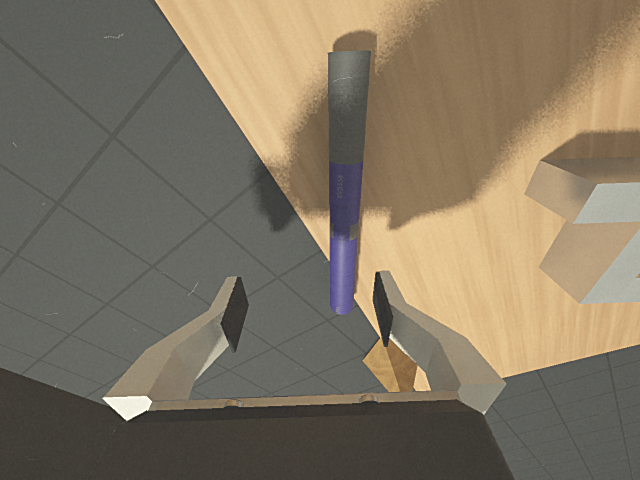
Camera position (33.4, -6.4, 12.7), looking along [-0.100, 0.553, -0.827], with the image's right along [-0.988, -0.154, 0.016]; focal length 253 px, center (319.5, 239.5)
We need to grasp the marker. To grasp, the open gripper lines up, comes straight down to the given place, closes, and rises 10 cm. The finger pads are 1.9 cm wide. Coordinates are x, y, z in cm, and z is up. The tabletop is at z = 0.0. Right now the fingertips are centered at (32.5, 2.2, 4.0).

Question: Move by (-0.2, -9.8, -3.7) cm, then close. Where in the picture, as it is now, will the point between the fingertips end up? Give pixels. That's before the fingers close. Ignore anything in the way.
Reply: (350, 38)

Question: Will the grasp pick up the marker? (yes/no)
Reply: yes

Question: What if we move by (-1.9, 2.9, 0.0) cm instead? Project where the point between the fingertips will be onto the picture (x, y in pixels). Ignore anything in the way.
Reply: (336, 329)

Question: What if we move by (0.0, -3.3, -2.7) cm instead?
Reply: (319, 201)
